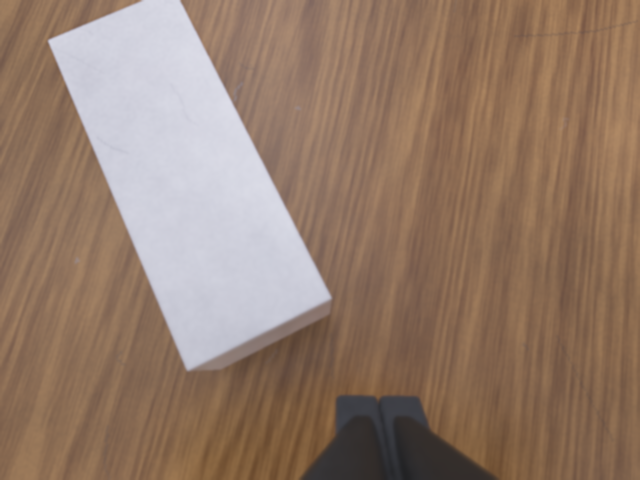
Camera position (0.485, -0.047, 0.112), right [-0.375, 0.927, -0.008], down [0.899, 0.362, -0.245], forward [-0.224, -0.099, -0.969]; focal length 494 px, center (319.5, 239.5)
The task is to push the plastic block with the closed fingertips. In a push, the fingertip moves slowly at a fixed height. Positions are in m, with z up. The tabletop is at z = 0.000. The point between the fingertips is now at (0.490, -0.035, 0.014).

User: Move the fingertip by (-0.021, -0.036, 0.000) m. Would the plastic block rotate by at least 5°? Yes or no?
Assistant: No
